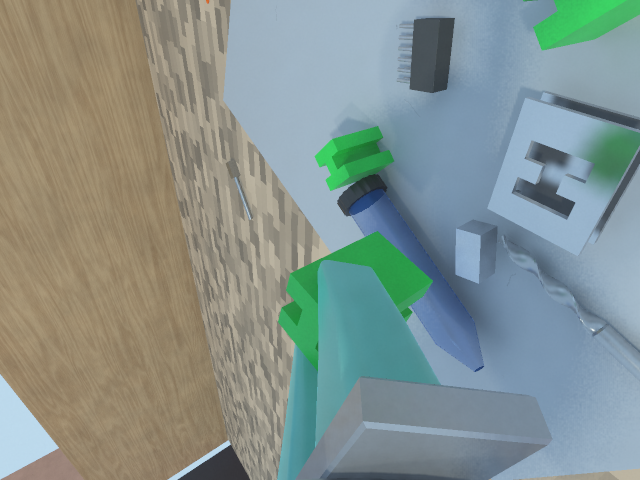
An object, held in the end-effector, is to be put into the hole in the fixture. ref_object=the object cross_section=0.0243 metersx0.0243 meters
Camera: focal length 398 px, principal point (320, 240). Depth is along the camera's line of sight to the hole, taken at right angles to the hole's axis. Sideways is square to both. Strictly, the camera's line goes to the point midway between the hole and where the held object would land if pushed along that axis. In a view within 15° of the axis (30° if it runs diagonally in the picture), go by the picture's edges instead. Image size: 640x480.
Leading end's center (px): (391, 279)
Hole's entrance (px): (549, 179)
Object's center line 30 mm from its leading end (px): (325, 319)
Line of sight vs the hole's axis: 30°
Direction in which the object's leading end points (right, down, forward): [0.75, -0.34, 0.58]
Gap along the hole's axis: 78.4 mm
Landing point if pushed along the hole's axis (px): (519, 207)
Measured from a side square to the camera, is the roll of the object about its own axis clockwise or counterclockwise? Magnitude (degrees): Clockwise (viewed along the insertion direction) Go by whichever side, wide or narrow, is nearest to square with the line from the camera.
Counterclockwise, 21°
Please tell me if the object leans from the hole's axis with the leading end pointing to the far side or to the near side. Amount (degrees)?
Far side, 6°
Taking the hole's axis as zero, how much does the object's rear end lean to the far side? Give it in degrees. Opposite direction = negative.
-6
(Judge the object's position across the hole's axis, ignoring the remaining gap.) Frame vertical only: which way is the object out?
Toward the bottom
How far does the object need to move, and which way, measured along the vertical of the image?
4.3 mm toward the top
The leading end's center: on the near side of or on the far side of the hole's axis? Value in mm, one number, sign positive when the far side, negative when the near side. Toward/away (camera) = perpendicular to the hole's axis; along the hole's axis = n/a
+17.5
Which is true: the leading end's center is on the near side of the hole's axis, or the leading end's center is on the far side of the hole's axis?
Far side
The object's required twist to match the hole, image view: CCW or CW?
CCW
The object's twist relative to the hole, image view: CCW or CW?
CW
